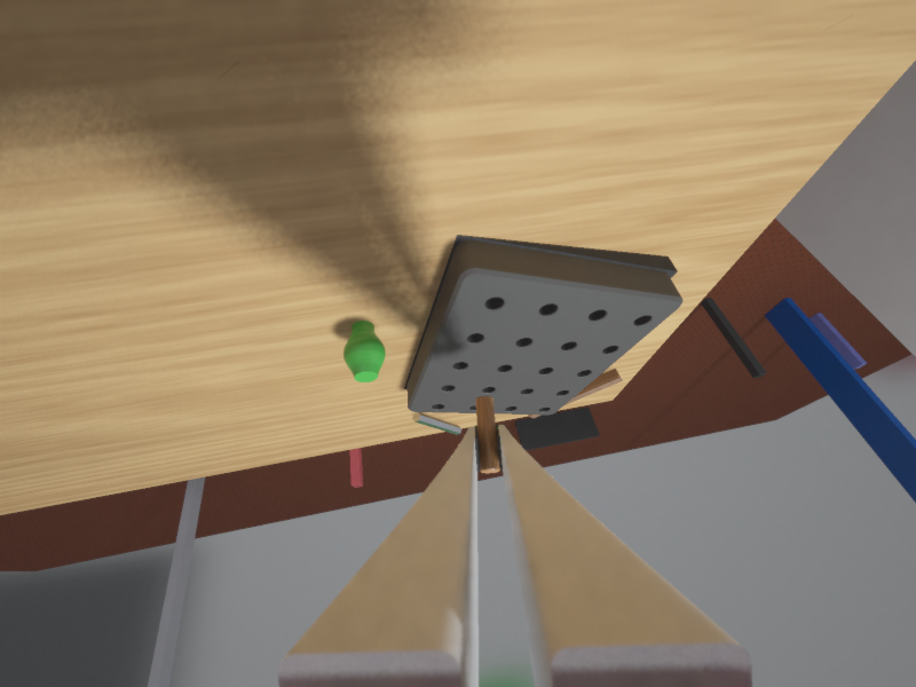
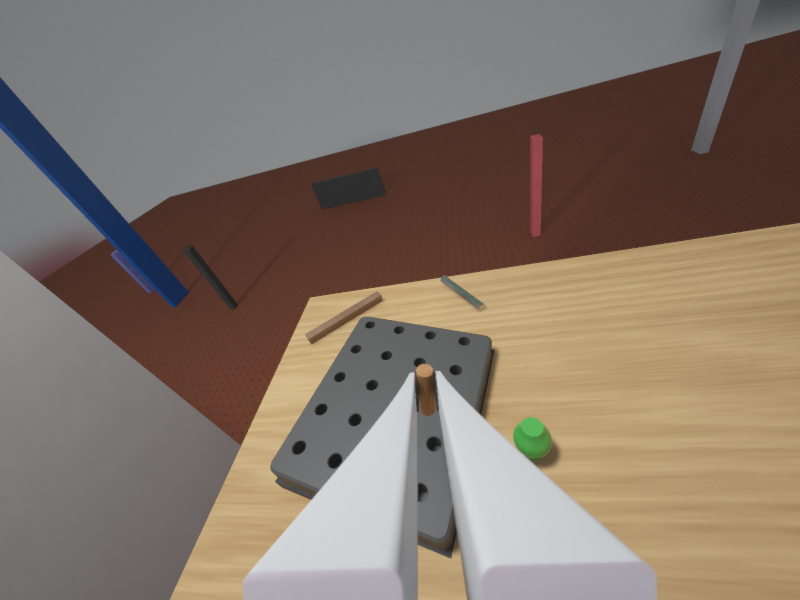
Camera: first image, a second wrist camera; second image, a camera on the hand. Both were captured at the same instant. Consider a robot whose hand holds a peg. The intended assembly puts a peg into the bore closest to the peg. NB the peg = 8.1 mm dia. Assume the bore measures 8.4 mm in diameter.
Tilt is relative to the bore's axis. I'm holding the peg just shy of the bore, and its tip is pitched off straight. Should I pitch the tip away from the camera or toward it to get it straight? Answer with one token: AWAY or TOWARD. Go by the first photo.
AWAY
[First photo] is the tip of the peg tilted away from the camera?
no
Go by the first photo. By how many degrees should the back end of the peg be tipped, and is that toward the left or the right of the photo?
4°, toward the right.
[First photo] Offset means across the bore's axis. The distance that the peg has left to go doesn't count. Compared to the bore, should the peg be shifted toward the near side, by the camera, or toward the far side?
Toward the near side, 4.9 mm.
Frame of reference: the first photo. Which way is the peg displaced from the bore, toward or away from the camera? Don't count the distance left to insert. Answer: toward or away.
away
